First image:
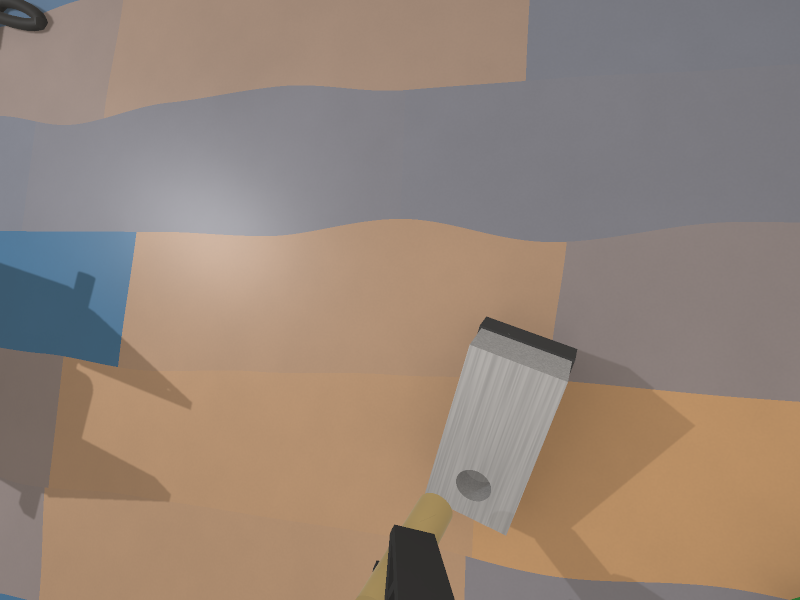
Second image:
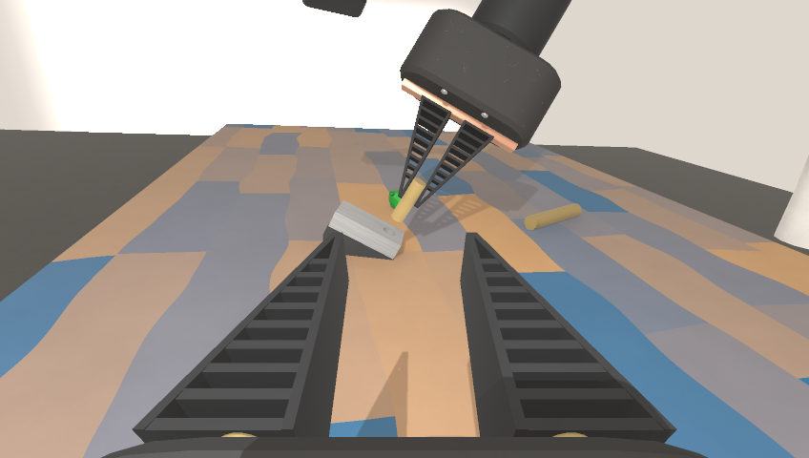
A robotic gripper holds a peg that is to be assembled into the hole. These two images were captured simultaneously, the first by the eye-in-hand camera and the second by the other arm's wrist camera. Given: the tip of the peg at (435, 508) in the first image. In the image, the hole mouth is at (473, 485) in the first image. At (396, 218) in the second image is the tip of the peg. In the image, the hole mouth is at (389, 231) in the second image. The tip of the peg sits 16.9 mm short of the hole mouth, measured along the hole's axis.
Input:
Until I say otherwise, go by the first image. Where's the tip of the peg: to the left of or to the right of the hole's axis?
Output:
Left

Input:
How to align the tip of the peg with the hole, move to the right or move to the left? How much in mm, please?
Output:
7 mm right

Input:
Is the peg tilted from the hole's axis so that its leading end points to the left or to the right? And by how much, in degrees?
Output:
2.9° right

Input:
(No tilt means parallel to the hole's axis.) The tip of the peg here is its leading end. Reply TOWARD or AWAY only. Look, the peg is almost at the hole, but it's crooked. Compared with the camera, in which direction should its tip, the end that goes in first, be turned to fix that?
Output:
AWAY
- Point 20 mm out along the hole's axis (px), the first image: (455, 529)
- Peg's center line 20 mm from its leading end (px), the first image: (405, 560)
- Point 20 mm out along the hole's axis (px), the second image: (400, 212)
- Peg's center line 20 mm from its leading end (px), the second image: (409, 198)
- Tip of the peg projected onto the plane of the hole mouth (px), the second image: (387, 234)
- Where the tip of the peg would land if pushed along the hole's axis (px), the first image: (452, 474)
